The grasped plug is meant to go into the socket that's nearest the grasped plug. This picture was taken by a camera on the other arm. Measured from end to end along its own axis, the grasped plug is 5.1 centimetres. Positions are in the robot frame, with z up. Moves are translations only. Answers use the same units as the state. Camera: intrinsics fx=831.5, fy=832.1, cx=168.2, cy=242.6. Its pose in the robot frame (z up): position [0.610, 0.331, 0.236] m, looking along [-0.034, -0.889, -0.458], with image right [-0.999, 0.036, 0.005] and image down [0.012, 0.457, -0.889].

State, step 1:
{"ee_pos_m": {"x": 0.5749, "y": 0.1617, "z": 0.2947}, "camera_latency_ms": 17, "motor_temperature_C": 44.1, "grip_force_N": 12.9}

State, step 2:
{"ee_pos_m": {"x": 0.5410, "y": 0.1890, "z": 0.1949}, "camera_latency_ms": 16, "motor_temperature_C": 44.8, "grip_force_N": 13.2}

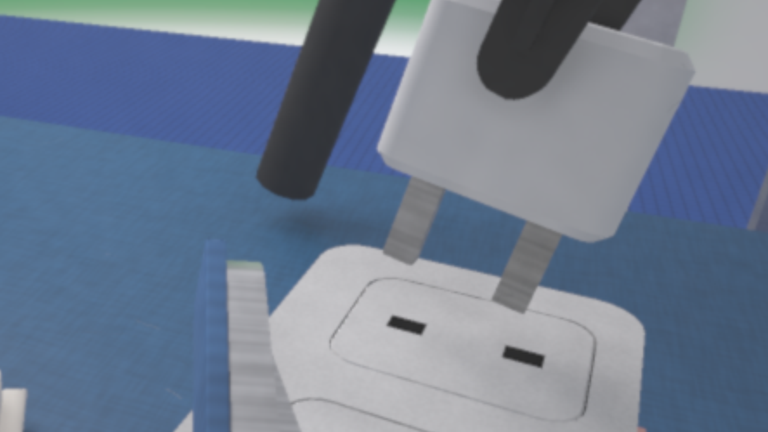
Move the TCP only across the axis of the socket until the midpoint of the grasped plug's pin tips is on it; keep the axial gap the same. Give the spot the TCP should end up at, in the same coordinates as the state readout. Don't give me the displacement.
{"x": 0.5391, "y": 0.1946, "z": 0.1949}

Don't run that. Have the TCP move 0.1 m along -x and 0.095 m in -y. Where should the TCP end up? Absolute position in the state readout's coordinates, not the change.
{"x": 0.4410, "y": 0.0940, "z": 0.1949}

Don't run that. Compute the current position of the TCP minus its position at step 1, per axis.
{"x": -0.0339, "y": 0.0273, "z": -0.0998}

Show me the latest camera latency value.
16 ms

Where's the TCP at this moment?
{"x": 0.5410, "y": 0.1890, "z": 0.1949}
